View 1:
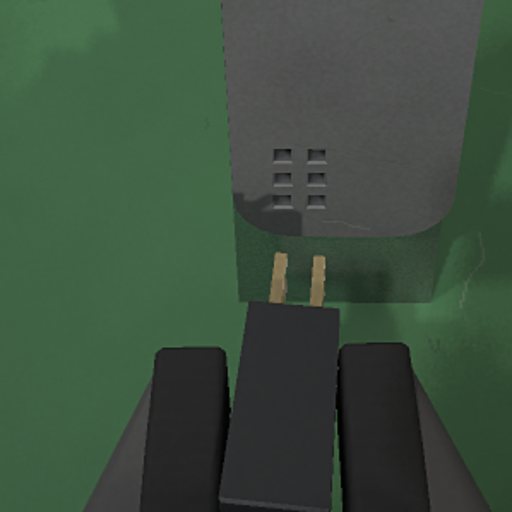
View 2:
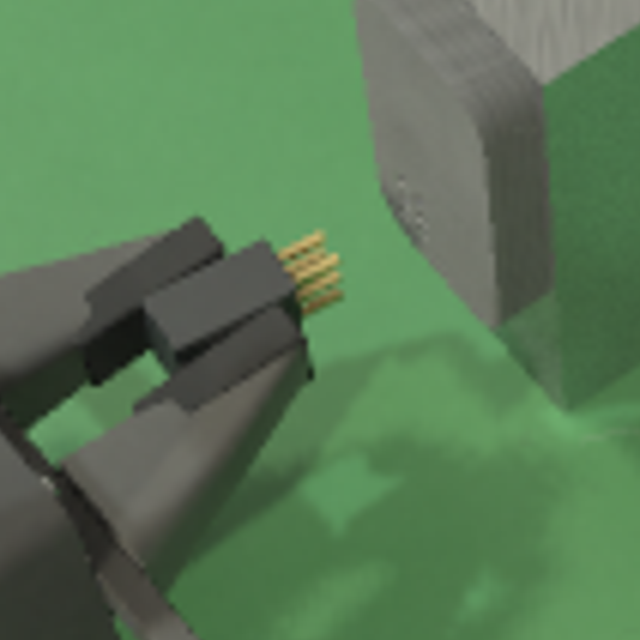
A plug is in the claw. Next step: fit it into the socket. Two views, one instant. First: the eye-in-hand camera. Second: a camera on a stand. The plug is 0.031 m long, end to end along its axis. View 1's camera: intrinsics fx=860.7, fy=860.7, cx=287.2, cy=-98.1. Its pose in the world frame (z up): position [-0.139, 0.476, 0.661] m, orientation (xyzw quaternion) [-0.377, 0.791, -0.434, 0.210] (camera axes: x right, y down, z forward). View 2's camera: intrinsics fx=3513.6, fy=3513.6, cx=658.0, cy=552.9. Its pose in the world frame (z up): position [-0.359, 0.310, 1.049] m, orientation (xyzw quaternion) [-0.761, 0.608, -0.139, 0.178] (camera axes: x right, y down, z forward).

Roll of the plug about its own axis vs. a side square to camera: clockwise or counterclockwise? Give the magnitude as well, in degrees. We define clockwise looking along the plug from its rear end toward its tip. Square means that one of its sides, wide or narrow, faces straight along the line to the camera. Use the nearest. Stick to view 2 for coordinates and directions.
Hard to tell from this view: probably between 1° clockwise and 39° counterclockwise. I'd look again from closer, or from another side.

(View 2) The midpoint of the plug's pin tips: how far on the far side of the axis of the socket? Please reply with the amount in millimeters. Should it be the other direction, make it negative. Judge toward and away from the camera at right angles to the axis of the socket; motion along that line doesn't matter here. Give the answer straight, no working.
0.9

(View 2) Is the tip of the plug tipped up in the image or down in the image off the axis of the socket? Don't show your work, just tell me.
Down

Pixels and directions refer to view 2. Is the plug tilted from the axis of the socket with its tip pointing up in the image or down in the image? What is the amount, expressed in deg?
6° down
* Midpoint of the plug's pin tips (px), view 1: [300, 283]
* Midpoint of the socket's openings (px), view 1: [299, 179]
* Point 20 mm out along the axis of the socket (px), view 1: [299, 303]
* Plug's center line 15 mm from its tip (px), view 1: [289, 392]
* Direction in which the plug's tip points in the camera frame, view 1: [0.10, -0.49, 0.87]
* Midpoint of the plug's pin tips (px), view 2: [331, 265]
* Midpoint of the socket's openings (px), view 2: [412, 208]
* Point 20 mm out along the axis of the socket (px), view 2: [313, 272]
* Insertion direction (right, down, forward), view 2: [0.79, -0.55, 0.26]
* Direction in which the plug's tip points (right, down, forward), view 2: [0.84, -0.46, 0.28]
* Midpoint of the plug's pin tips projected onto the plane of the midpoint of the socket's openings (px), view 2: [413, 212]
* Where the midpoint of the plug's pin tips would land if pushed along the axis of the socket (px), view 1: [300, 184]

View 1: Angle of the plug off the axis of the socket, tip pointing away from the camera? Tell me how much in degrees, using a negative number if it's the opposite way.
3

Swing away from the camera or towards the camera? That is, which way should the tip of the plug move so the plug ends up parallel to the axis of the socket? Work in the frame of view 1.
Towards
